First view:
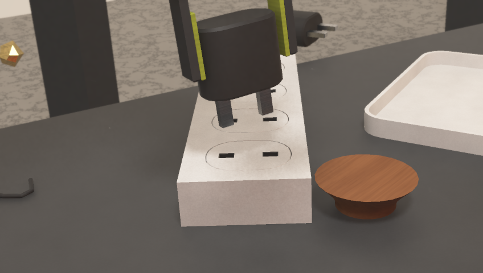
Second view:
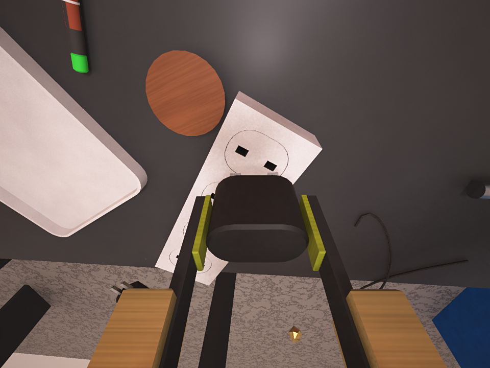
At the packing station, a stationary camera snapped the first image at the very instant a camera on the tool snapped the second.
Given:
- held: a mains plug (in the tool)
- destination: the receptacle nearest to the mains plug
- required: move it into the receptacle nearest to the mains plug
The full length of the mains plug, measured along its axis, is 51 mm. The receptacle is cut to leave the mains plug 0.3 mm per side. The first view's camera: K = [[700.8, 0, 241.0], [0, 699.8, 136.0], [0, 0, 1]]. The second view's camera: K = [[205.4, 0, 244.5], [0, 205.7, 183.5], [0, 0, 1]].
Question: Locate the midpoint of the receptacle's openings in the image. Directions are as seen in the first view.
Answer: (248, 154)
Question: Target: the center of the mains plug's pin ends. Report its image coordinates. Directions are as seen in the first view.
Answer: (246, 119)
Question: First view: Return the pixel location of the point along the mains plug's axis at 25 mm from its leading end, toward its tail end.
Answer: (239, 71)
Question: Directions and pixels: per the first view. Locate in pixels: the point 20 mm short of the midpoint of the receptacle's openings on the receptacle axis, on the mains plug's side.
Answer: (246, 117)
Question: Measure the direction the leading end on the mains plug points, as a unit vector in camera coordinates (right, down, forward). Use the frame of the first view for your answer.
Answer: [0.14, 0.92, 0.37]
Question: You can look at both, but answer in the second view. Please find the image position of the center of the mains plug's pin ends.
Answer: (254, 174)
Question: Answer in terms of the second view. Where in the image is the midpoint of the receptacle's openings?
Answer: (256, 158)
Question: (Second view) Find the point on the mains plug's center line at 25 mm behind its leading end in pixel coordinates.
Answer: (255, 203)
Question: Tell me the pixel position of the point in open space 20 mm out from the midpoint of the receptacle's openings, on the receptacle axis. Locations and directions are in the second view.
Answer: (255, 174)
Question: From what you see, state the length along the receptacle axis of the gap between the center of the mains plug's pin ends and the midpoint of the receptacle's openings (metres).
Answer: 0.0183
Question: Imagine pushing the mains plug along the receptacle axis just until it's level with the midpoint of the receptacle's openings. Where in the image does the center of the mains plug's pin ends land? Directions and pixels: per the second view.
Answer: (255, 160)
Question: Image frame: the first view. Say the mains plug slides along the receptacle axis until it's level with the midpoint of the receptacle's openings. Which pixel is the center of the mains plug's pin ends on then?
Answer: (248, 153)
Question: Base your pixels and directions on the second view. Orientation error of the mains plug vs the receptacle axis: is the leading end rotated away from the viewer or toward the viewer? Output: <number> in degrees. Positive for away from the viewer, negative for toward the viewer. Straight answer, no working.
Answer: -4
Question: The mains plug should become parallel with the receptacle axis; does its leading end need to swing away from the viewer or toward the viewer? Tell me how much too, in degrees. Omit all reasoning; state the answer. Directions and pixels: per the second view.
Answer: 4° away
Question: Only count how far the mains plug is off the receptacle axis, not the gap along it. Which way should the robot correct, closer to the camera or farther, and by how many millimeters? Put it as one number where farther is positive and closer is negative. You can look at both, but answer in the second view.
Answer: -1.5 mm
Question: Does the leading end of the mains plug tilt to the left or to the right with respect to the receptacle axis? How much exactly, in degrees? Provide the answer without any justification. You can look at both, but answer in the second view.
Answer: 4° left
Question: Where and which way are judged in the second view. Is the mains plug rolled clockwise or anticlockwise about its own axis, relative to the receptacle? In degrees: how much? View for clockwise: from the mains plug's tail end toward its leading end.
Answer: 29° anticlockwise
